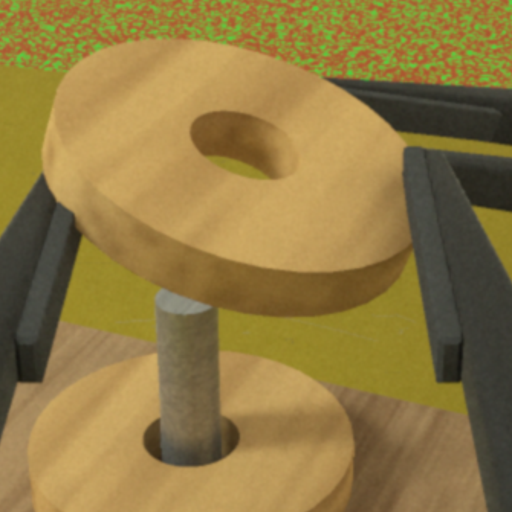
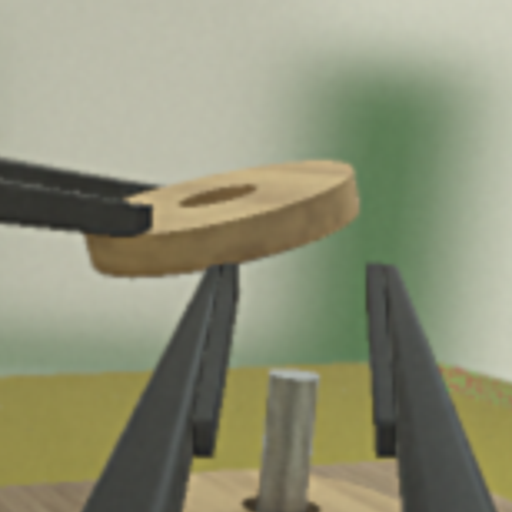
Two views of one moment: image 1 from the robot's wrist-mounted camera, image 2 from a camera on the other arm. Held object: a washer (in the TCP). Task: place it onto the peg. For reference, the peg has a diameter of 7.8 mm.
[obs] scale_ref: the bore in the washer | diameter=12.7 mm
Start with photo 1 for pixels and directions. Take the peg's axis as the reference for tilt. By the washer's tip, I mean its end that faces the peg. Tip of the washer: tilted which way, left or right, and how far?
17° to the left
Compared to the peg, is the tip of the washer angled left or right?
Left.
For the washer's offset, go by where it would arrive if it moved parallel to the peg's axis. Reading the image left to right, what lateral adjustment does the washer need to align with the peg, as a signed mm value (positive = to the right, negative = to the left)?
-5.4 mm
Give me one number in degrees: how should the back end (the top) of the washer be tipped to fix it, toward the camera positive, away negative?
-9°
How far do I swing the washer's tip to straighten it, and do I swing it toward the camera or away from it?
9°, toward the camera
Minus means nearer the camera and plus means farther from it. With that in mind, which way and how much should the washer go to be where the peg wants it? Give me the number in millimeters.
+11.3 mm
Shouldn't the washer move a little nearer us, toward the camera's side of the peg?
No
